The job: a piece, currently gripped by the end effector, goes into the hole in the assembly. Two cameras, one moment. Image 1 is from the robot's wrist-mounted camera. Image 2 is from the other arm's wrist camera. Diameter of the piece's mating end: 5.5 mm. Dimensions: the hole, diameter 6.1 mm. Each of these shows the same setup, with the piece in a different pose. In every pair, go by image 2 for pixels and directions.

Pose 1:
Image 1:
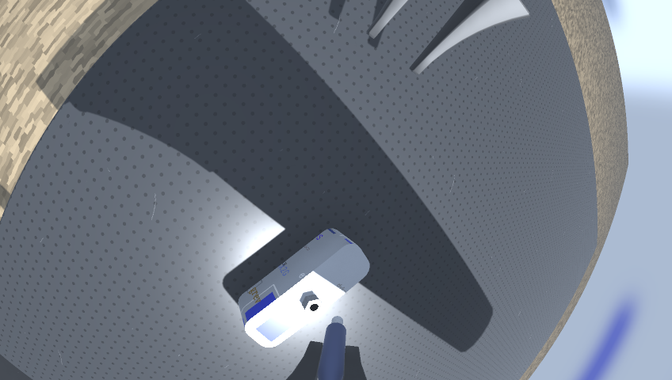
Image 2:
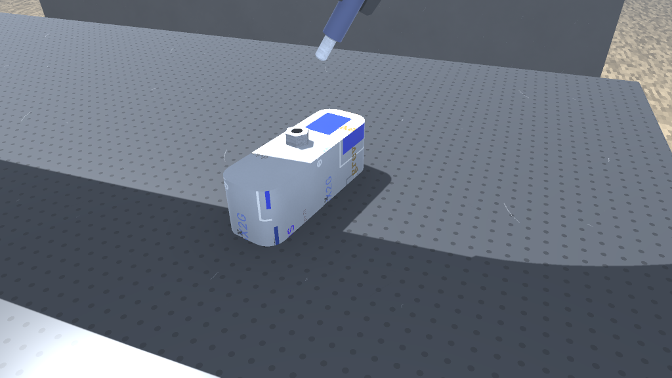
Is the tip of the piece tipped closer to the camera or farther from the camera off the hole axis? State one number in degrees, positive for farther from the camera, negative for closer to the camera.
0

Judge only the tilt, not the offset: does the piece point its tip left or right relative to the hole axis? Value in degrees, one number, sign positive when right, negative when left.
-30

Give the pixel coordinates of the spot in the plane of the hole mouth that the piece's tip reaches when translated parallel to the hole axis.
(321, 147)

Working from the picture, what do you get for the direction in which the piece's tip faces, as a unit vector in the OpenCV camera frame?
[-0.49, 0.75, 0.44]

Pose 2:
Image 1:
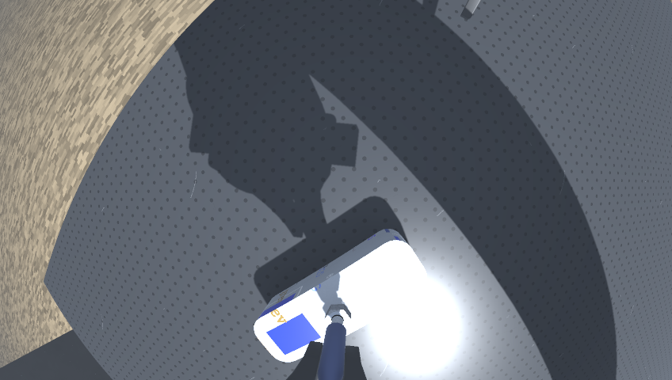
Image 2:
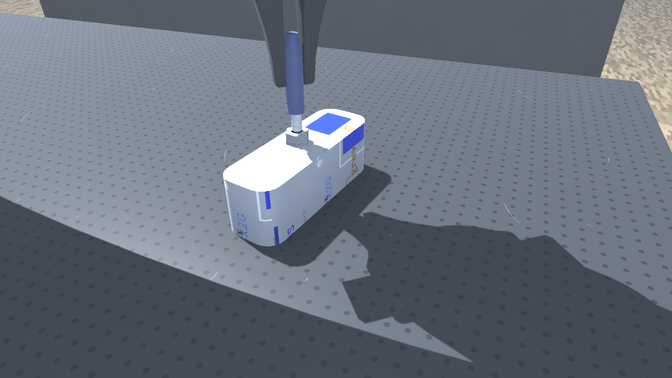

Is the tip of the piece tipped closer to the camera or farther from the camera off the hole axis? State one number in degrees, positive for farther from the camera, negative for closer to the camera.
0

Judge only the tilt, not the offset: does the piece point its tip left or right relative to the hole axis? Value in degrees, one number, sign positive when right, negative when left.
0

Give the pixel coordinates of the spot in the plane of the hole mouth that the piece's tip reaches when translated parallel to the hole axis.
(297, 130)

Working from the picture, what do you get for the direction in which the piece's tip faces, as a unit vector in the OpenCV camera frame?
[0.01, 0.84, 0.54]

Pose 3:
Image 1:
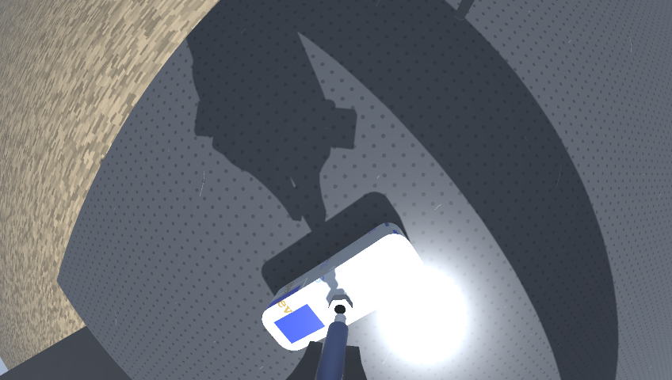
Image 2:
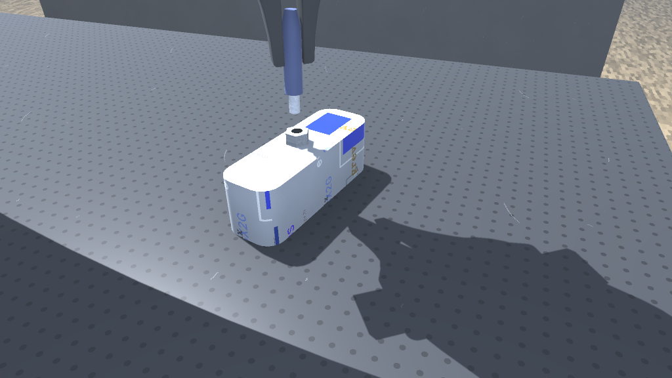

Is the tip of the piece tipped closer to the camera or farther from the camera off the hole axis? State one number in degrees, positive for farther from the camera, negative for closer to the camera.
-2

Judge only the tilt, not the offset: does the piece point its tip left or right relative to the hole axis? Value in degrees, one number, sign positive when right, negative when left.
-1

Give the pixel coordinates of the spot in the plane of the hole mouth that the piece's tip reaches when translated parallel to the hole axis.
(295, 132)

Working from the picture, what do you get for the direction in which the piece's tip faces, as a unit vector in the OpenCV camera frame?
[0.00, 0.86, 0.51]

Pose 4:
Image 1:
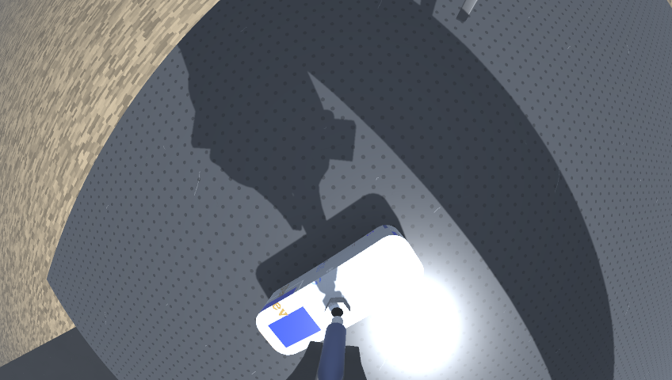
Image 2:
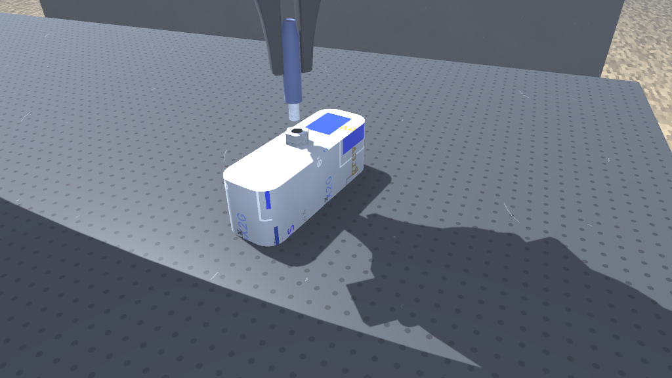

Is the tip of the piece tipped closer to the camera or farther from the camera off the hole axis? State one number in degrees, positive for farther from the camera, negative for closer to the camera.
0

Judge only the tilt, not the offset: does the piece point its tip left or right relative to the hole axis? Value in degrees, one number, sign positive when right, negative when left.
0

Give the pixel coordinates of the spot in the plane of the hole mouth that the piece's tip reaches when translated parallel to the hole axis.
(295, 130)

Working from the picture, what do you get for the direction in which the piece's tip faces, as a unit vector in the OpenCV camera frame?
[0.01, 0.84, 0.54]

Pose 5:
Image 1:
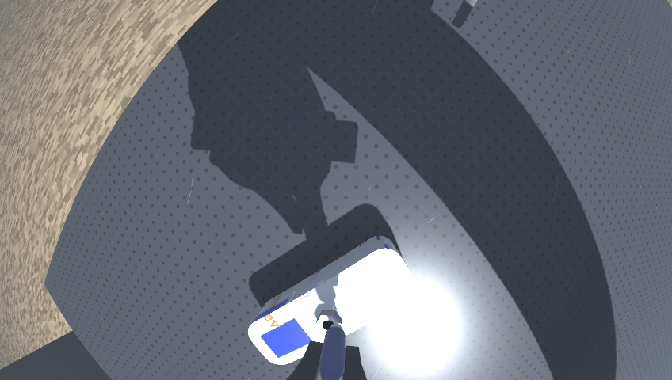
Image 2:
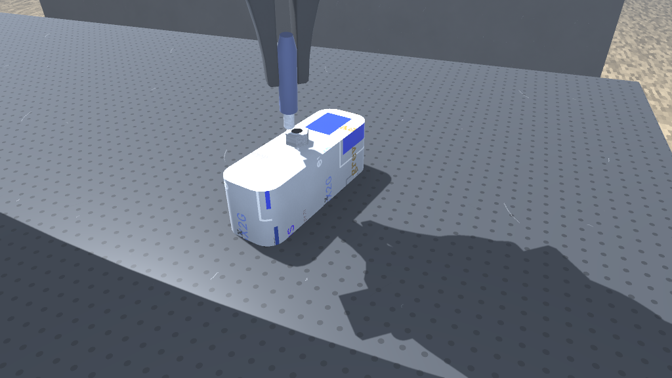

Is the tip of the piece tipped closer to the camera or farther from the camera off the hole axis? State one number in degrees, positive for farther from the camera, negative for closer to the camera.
10

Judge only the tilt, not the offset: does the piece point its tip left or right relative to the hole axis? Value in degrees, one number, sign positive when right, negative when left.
-2

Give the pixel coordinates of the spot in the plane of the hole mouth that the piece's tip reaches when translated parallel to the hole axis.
(289, 132)

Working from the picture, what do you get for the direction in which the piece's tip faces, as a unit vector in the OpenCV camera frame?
[-0.04, 0.74, 0.68]

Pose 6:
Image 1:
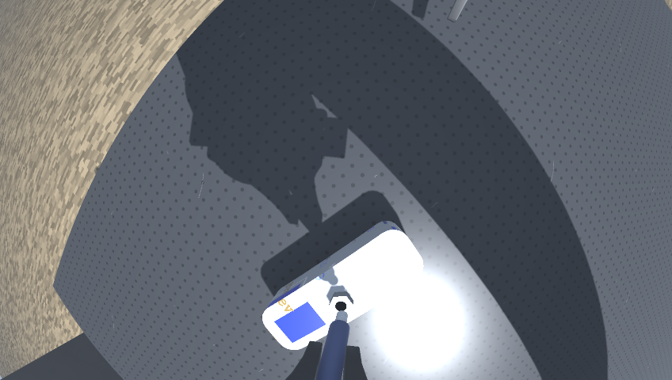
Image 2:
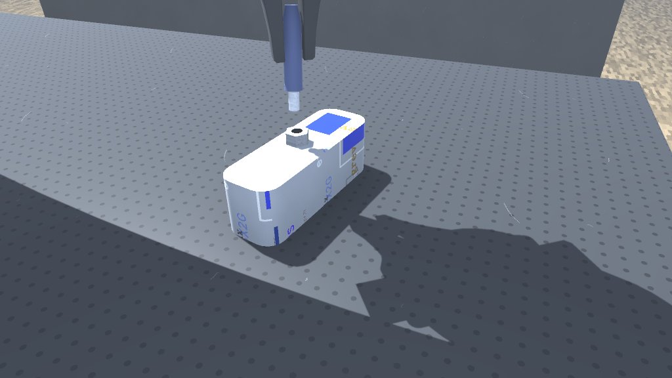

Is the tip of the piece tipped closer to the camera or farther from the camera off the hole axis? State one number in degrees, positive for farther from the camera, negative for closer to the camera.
-9

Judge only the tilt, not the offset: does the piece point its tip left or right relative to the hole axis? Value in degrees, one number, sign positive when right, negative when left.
-2

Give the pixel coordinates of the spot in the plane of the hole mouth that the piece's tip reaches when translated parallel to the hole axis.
(295, 132)

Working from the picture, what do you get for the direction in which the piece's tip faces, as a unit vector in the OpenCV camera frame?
[-0.01, 0.91, 0.40]
